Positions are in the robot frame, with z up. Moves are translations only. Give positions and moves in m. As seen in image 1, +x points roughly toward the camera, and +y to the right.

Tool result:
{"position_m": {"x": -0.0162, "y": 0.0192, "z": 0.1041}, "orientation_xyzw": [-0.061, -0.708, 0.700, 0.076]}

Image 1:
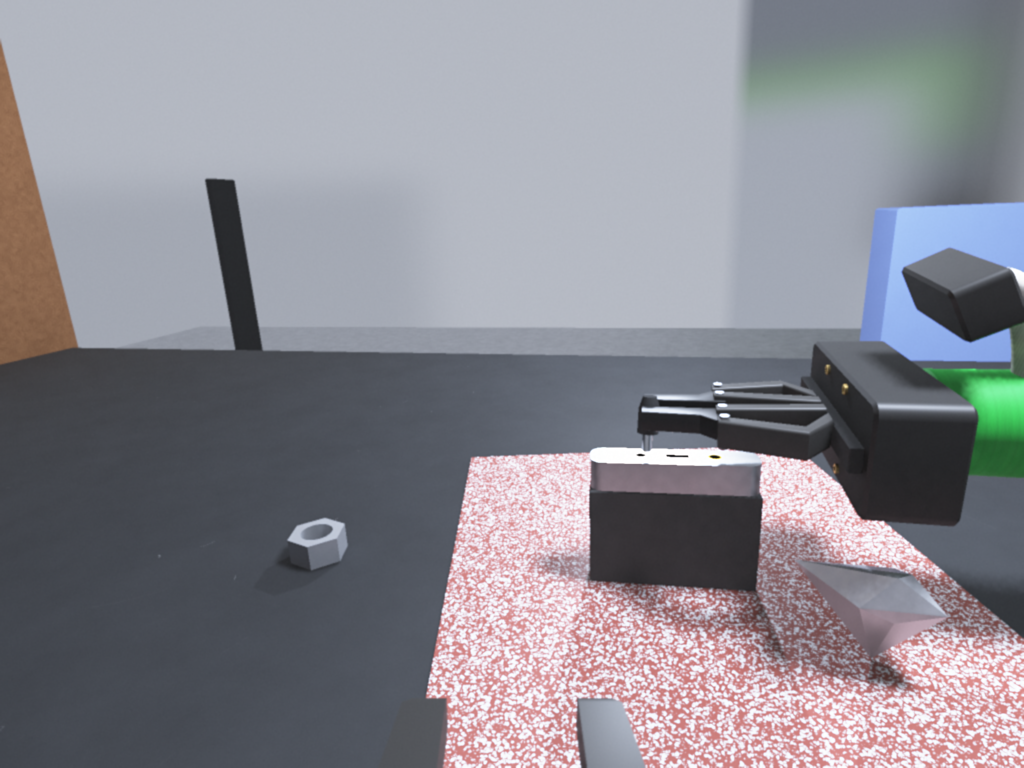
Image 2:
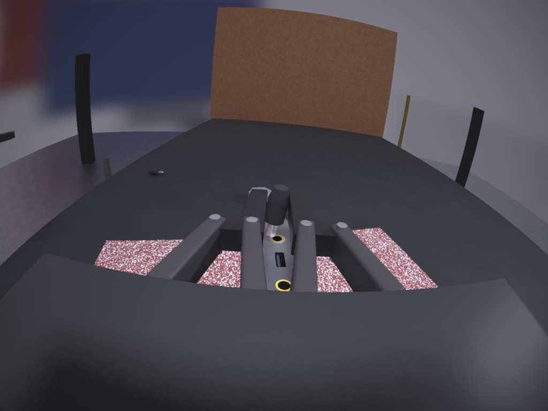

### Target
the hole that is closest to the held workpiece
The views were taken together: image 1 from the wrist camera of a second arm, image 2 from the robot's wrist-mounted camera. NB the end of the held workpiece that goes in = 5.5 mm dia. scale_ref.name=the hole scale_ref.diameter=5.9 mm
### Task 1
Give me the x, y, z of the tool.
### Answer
{"x": -0.0162, "y": 0.0192, "z": 0.1041}
